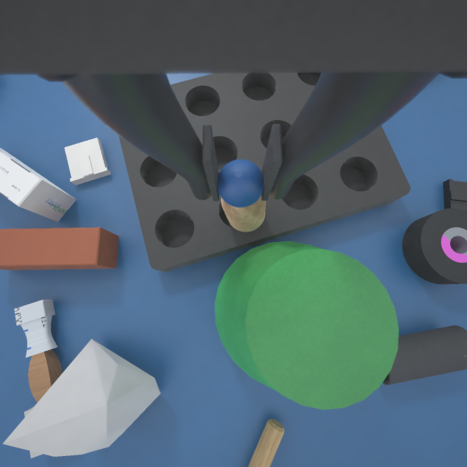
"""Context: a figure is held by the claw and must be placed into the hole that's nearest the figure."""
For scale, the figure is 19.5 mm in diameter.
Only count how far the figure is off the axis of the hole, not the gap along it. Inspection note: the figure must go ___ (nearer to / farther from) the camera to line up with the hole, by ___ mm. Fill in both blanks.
Farther from, 3.5 mm

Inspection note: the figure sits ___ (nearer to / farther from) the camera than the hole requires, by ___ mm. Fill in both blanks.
Nearer to, 3.5 mm

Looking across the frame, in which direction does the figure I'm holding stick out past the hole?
To the right.

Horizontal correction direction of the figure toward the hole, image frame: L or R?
L

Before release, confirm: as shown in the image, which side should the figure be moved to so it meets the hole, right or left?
Left

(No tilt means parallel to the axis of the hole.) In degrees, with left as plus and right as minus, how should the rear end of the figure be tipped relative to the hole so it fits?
-5°

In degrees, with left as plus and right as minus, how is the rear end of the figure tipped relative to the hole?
+5°

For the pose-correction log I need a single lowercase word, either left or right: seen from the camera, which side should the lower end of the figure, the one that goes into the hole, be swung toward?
left
